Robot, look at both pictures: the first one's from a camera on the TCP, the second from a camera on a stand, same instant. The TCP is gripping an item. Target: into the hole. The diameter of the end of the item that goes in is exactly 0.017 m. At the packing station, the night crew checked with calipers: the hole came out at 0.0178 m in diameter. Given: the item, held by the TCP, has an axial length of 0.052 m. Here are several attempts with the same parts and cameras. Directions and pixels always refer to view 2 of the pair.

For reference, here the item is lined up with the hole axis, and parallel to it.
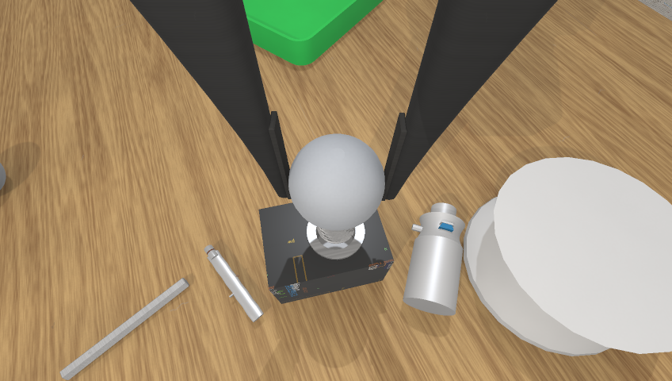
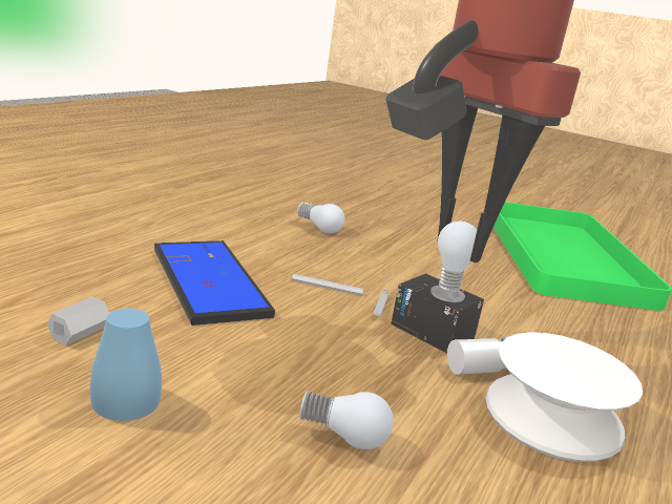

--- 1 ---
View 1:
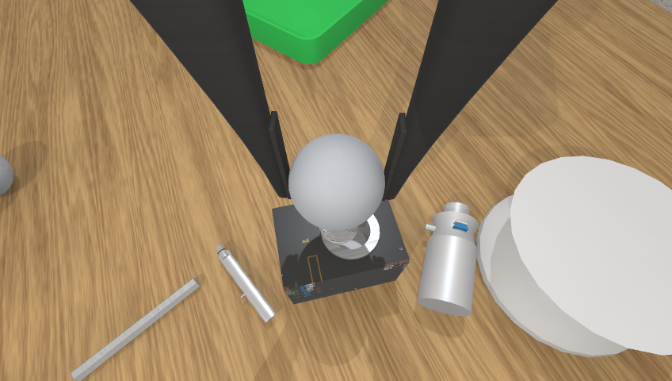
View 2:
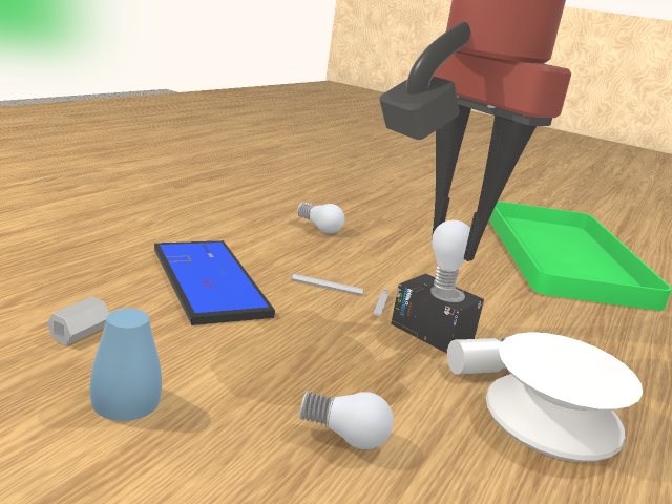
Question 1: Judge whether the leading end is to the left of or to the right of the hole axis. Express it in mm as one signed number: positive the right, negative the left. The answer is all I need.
-3.6
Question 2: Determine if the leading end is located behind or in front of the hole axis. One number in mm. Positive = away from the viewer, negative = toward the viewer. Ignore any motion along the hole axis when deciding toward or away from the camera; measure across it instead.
3.5
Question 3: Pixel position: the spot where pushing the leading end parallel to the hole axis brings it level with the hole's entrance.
[443, 290]

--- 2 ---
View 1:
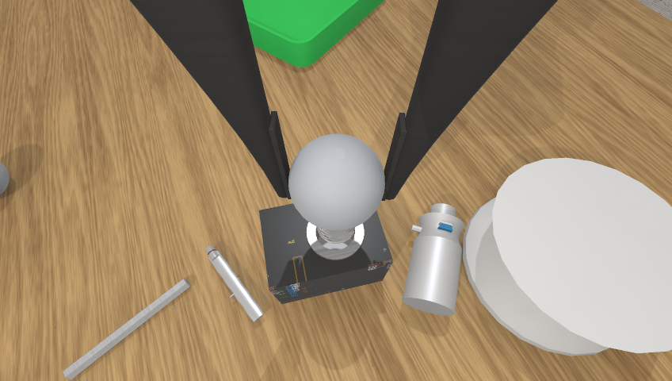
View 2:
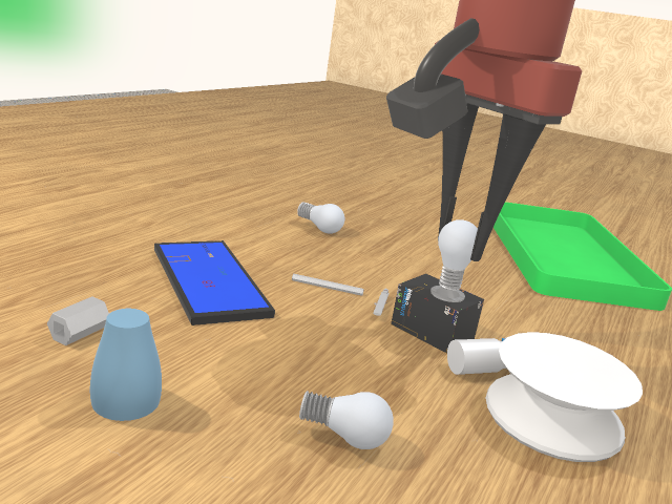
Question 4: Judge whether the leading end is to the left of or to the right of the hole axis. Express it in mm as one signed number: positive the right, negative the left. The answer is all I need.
0.0
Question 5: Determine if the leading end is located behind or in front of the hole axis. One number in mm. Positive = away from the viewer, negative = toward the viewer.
-0.3
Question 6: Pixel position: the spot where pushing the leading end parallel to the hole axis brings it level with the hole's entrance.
[447, 293]

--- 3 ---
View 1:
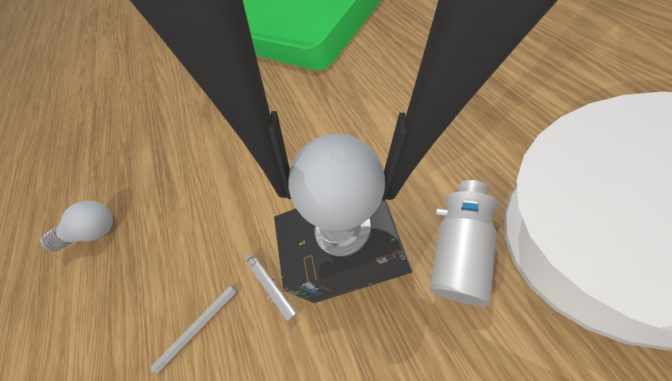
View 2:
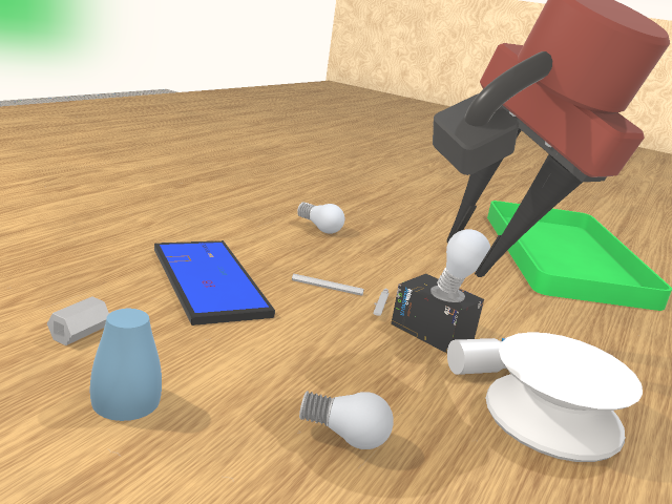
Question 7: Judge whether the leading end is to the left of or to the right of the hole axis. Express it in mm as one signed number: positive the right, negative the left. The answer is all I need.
-1.7
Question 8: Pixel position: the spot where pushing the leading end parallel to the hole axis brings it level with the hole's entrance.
[445, 292]

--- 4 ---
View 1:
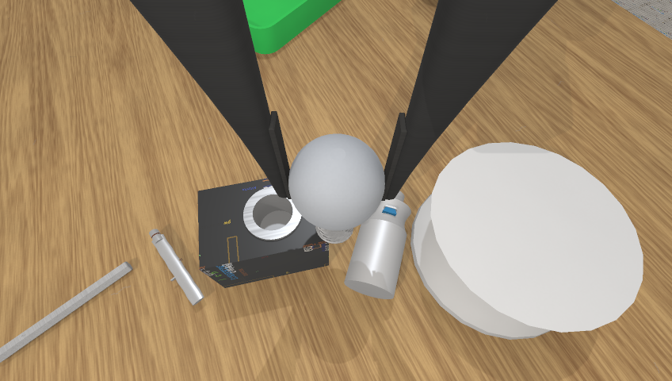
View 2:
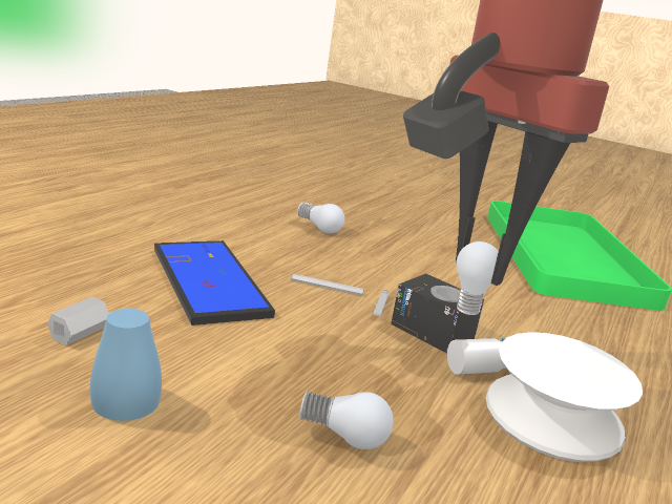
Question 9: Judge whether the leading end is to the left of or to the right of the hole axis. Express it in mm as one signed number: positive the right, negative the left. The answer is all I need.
16.9
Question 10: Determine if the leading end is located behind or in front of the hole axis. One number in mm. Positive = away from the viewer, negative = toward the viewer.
-22.5
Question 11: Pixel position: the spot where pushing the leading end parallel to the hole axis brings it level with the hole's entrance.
[467, 310]
